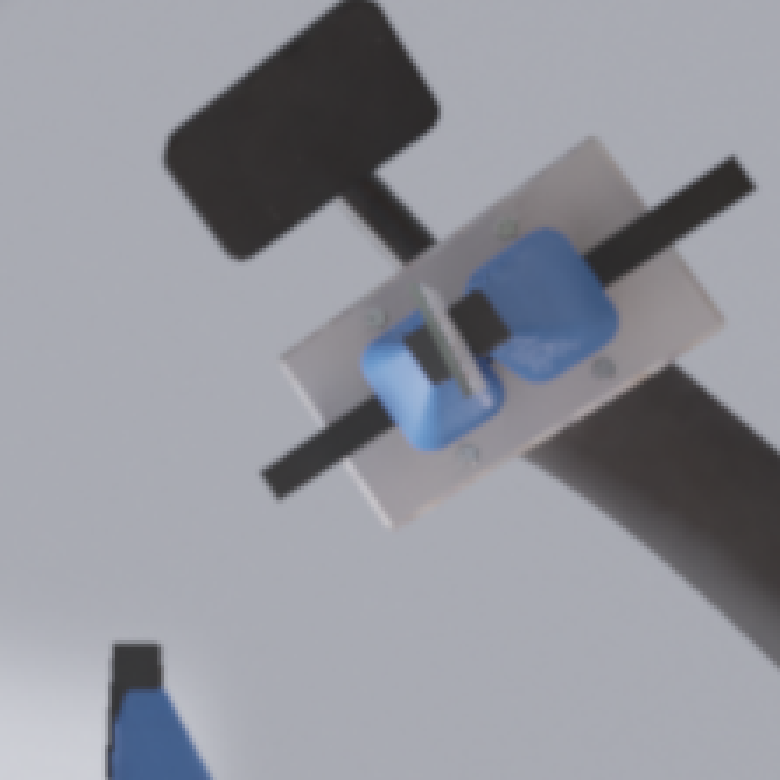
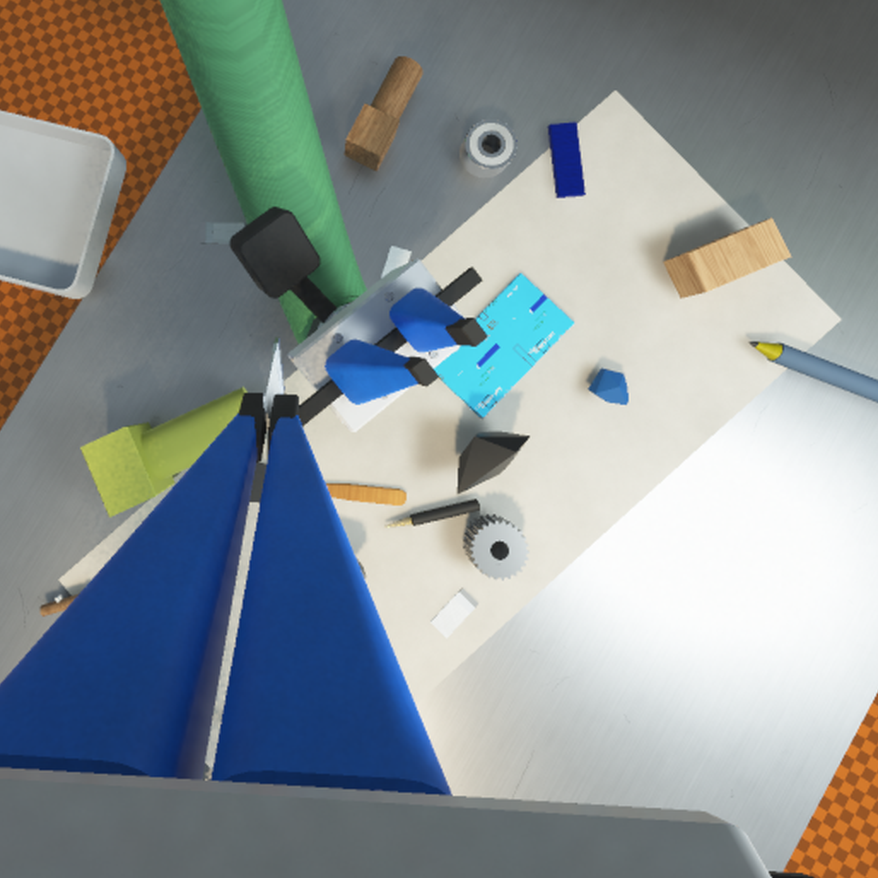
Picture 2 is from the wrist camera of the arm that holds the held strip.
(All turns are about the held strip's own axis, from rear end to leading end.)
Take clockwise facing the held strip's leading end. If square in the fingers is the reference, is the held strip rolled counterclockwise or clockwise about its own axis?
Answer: Clockwise
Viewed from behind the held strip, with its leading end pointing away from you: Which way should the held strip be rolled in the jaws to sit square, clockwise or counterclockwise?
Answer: Clockwise
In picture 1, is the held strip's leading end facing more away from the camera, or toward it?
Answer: Toward
